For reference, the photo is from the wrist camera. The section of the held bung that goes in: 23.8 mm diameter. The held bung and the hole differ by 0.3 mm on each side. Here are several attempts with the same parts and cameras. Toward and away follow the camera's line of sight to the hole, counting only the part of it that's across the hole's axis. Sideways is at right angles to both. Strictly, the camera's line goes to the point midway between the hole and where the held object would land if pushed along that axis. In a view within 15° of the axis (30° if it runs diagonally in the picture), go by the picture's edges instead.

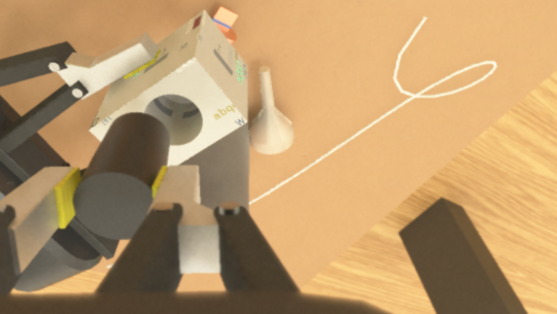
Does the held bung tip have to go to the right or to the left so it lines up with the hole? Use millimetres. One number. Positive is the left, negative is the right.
-10.3

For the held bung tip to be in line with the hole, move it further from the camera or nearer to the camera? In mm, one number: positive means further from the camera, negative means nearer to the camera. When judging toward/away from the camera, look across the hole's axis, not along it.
6.6
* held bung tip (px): (139, 138)
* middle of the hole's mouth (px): (173, 120)
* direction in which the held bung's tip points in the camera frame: [-0.01, -0.55, 0.84]

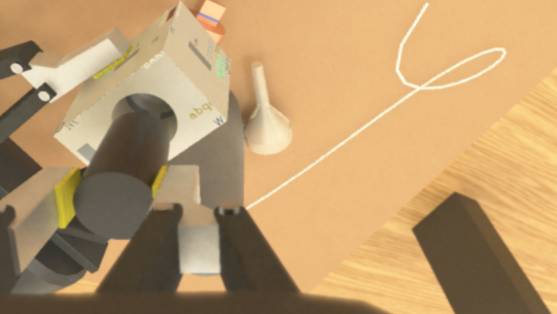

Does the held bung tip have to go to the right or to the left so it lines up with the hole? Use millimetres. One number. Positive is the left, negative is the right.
0.0

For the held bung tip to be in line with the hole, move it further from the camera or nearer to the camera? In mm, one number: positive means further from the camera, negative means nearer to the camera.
0.0
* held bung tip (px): (139, 138)
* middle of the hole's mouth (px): (144, 122)
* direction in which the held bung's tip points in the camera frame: [-0.01, -0.55, 0.84]

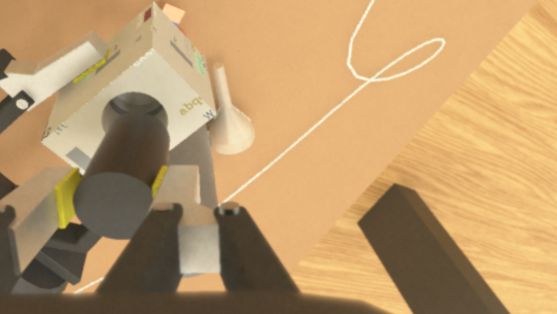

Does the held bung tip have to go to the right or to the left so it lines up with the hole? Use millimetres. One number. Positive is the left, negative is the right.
1.9

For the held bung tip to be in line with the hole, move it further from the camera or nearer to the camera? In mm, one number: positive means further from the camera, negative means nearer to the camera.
0.4
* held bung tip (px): (139, 138)
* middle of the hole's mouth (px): (135, 121)
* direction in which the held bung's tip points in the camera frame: [-0.01, -0.55, 0.84]

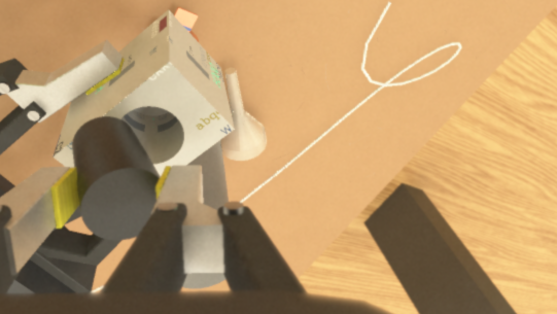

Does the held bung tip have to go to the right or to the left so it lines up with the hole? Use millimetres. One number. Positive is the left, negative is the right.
-15.2
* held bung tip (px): (104, 144)
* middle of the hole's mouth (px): (150, 136)
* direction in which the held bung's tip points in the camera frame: [-0.39, -0.48, 0.79]

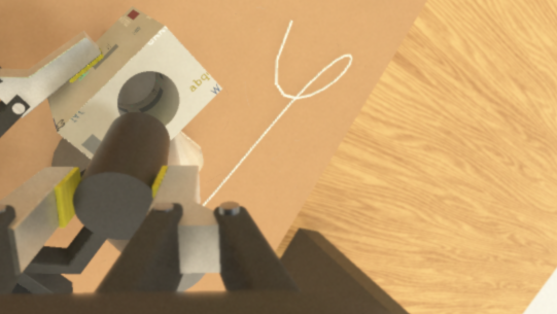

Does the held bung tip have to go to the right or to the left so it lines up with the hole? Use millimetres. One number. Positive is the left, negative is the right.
-9.1

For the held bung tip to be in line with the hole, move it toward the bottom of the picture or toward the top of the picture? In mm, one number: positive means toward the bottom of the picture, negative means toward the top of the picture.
-6.3
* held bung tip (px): (139, 138)
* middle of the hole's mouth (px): (149, 102)
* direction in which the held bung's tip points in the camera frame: [-0.01, -0.55, 0.84]
